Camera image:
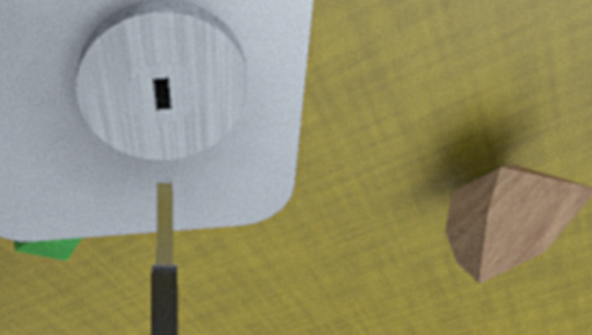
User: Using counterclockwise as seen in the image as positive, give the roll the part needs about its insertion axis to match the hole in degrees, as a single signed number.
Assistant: 5

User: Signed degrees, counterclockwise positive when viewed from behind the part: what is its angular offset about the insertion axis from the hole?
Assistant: -5

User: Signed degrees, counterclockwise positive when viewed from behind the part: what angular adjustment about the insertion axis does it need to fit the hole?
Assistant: +5

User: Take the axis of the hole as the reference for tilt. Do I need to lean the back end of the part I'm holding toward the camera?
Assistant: Yes.

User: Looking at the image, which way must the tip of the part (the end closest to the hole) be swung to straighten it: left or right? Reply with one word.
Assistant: left

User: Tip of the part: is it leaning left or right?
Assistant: Right.

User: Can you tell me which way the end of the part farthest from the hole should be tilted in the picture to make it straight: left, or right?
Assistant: Right
